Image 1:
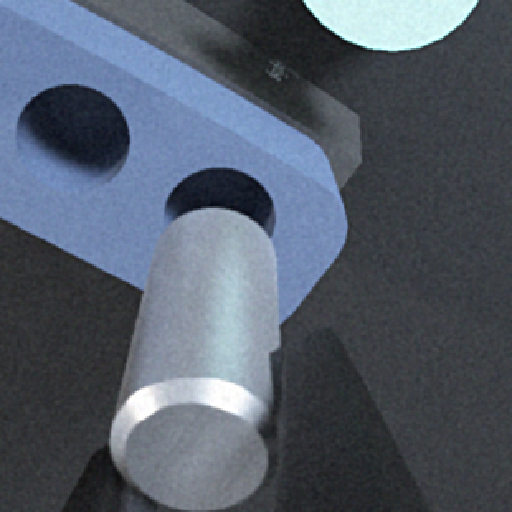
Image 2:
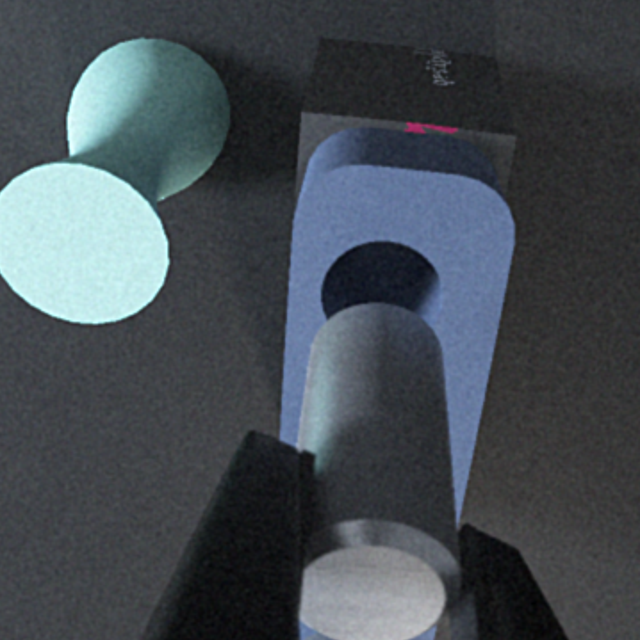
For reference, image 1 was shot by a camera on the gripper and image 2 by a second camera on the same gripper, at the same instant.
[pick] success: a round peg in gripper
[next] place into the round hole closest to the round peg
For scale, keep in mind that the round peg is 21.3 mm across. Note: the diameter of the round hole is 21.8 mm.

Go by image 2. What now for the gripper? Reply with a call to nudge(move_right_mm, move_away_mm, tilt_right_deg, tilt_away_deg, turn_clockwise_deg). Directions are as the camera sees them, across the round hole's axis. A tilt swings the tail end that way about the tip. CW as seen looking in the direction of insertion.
nudge(0.8, -1.4, 0, -3, 0)
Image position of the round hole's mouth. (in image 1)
(219, 219)
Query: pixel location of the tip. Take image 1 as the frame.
(214, 259)
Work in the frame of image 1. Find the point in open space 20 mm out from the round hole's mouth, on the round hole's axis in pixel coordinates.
(220, 270)
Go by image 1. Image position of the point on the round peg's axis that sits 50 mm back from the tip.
(196, 446)
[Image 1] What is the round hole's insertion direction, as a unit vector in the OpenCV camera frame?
[0.00, -0.58, 0.82]
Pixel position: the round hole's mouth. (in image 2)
(381, 297)
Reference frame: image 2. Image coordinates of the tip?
(376, 354)
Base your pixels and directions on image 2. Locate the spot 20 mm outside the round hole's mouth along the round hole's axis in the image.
(381, 350)
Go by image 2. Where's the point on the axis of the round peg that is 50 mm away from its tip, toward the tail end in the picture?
(370, 583)
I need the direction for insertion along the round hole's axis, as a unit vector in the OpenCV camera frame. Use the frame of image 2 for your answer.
[0.00, -0.58, 0.82]
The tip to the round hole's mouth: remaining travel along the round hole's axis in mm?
19 mm
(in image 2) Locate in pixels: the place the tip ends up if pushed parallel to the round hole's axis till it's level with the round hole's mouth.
(377, 304)
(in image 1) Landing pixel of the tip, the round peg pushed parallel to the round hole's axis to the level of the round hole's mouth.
(214, 213)
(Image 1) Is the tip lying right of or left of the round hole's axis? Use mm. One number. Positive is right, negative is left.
-1
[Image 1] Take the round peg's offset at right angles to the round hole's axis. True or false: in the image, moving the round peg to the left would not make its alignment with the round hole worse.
False
